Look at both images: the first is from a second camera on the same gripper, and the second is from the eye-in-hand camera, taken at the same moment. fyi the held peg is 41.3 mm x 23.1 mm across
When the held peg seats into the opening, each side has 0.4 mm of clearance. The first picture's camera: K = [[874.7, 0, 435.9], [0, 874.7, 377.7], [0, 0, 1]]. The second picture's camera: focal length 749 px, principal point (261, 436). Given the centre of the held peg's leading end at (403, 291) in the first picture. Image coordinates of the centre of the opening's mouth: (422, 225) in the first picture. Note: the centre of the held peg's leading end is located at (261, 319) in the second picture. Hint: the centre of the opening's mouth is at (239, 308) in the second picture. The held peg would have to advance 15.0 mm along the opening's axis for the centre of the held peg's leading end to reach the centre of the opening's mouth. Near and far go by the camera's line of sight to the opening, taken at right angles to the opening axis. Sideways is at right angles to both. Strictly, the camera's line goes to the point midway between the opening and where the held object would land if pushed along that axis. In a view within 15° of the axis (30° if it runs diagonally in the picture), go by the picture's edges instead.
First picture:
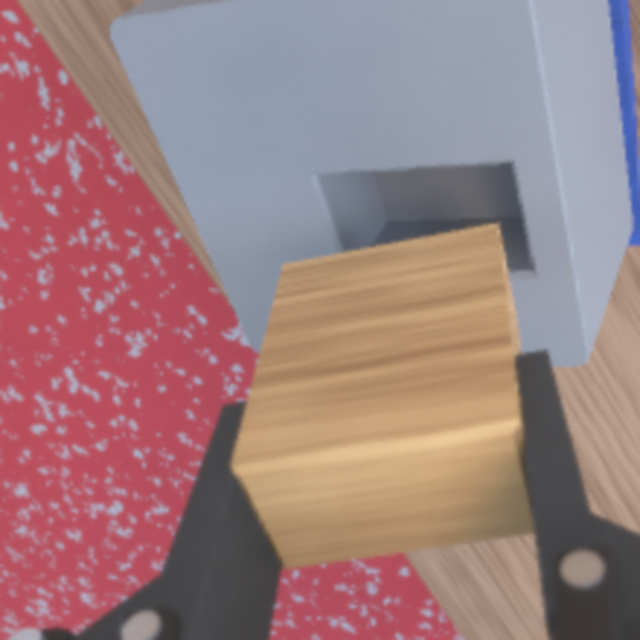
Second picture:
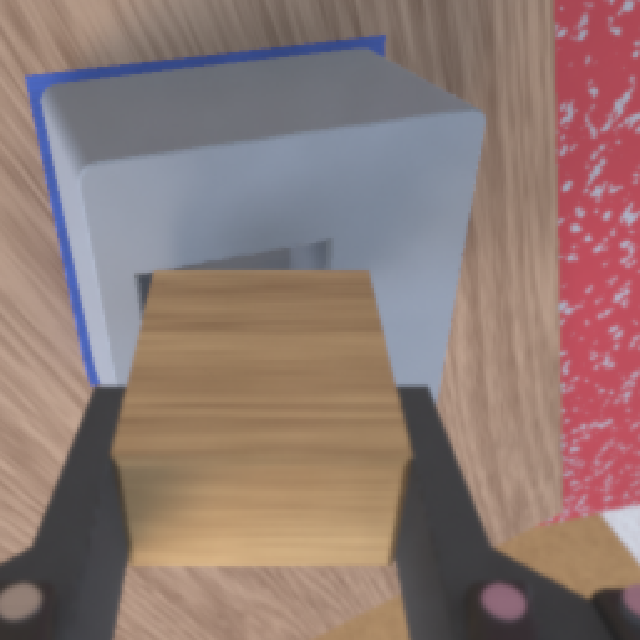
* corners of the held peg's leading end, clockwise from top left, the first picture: (291, 265), (492, 226), (510, 316), (323, 349)
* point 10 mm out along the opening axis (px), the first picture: (405, 252)
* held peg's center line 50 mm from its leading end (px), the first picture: (393, 474)
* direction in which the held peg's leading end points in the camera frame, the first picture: [0.00, -0.63, 0.78]
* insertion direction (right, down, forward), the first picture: [0.33, -0.64, 0.69]
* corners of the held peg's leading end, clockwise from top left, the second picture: (161, 273), (361, 273), (353, 361), (169, 361)
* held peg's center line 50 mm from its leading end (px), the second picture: (261, 489)
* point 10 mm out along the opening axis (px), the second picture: (254, 330)
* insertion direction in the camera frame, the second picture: [-0.34, -0.61, 0.72]
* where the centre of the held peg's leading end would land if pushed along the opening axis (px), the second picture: (238, 284)
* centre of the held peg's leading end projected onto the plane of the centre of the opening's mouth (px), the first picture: (429, 250)
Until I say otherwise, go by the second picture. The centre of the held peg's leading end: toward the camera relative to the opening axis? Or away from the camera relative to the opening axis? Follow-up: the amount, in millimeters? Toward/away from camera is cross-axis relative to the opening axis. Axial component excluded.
toward, 5 mm
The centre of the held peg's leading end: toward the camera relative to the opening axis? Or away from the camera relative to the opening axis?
toward
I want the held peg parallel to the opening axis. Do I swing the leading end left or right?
left
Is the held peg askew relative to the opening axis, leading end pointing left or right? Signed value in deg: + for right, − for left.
17
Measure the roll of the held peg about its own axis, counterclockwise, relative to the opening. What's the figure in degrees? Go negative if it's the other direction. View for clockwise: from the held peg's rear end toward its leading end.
-1
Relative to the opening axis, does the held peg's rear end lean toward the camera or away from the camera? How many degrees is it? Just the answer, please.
toward, 10 deg
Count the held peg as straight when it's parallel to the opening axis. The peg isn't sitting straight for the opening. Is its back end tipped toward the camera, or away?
Toward
